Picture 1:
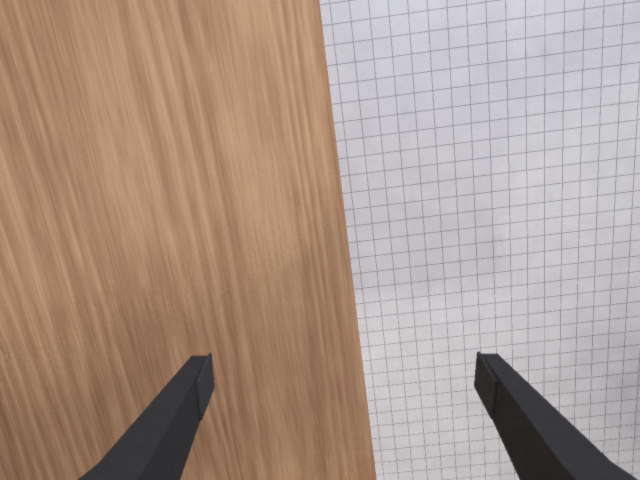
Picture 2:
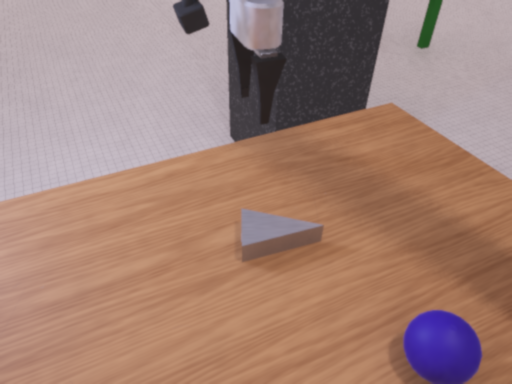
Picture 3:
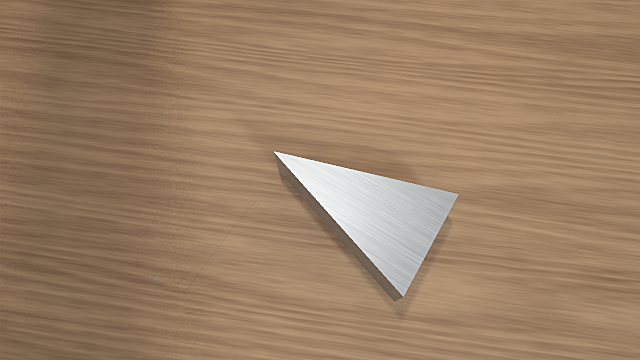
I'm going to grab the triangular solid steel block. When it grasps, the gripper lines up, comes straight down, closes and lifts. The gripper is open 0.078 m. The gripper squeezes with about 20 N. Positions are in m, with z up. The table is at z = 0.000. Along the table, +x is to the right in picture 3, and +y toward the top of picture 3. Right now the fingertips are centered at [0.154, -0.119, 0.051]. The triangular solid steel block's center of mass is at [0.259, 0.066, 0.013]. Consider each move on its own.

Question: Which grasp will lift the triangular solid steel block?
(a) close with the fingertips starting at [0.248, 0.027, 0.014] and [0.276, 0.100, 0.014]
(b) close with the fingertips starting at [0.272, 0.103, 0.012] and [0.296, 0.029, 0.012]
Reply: (a)

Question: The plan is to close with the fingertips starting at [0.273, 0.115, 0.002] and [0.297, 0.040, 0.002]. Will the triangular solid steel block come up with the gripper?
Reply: No.

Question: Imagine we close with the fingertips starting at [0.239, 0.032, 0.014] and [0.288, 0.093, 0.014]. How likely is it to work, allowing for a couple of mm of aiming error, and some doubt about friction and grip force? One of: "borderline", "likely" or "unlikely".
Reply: likely
